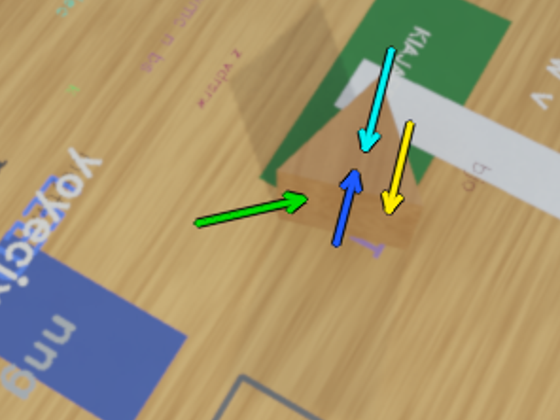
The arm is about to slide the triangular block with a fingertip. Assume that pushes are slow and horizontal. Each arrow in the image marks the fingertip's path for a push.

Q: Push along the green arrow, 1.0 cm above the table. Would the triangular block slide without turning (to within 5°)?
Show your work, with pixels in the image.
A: The push goes from [198, 223] to [302, 199].
In the image, it goes mostly right.
The center of mass is at [355, 175]. Projected to the push's height, it's at [353, 187].
The push's line passes through the center of mass.
Pushing right, through the center of mass, slides it with almost no turn.
Answer: Yes.
